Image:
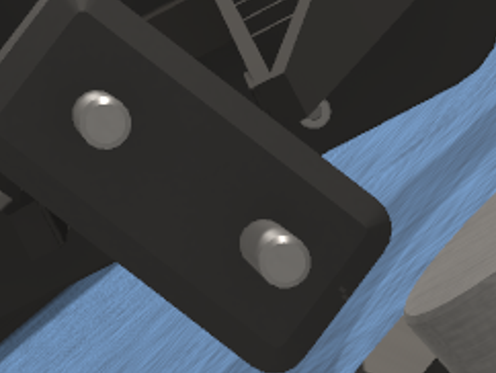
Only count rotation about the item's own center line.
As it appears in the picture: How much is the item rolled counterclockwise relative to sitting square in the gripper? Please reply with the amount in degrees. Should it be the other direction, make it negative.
+25
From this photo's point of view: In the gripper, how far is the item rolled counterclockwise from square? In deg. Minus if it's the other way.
+25
